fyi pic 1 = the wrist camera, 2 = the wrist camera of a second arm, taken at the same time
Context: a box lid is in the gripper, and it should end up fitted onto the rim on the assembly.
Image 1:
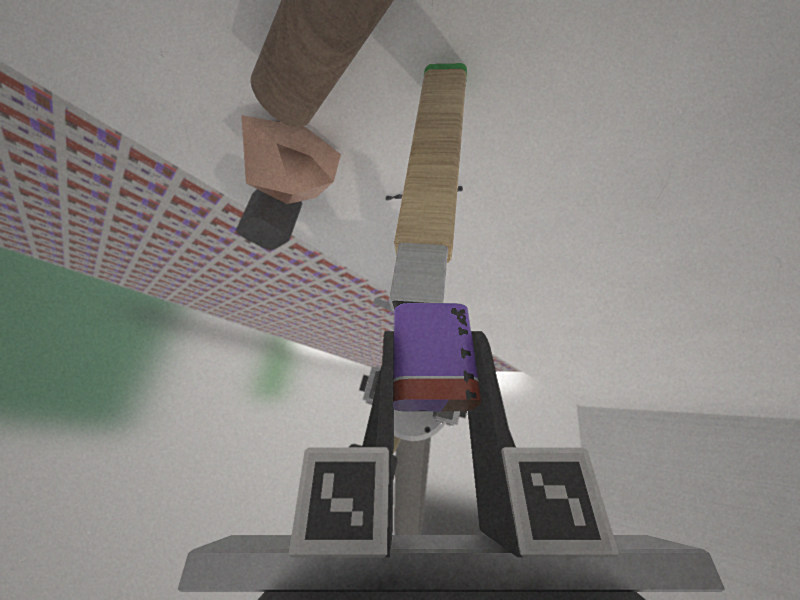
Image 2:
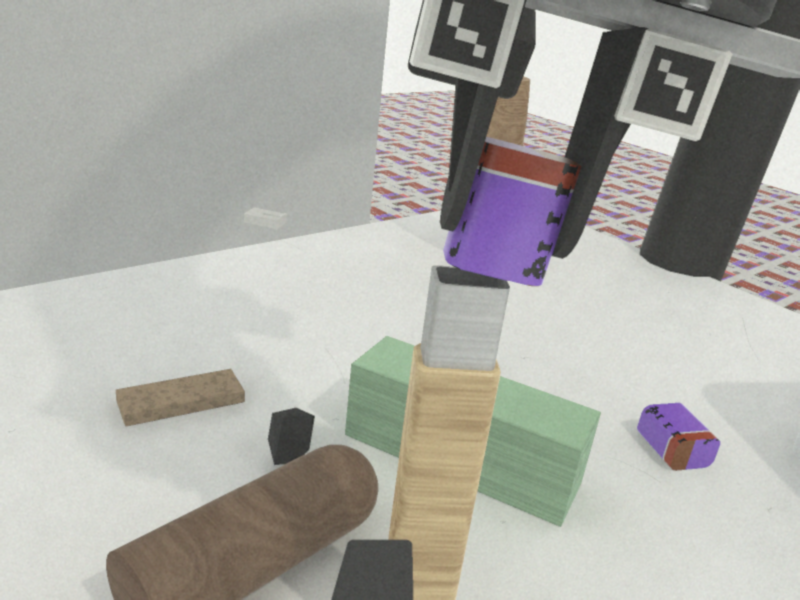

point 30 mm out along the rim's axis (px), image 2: (491, 145)
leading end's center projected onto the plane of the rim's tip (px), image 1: (430, 308)
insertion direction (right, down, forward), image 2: [-0.11, 0.89, 0.44]
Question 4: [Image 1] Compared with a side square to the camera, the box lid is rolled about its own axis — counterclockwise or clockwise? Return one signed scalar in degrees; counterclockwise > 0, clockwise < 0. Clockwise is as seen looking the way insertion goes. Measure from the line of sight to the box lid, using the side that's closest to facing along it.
-7
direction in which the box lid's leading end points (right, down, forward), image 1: [0.00, -0.85, 0.52]
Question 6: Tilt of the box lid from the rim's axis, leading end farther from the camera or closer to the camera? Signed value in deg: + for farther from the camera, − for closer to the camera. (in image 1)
+7
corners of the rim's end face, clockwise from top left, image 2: (430, 264), (502, 270), (511, 289), (435, 284)
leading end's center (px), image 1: (429, 315)
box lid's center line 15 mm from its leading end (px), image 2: (510, 204)
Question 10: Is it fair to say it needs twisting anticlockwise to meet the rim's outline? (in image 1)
Yes
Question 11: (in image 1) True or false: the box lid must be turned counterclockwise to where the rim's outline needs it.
True
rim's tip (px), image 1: (416, 308)
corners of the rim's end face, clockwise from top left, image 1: (388, 299), (443, 304), (441, 316), (392, 311)
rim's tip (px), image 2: (470, 276)
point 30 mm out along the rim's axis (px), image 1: (403, 406)
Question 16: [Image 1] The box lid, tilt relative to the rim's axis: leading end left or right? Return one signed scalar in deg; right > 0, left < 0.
-8
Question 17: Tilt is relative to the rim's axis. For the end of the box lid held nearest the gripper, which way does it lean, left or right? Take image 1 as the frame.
right
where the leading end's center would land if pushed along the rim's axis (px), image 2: (489, 277)
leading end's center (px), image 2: (491, 267)
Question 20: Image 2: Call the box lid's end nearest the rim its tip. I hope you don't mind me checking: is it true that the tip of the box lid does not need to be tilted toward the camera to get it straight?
Yes
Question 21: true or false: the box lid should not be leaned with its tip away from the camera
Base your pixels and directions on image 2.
false
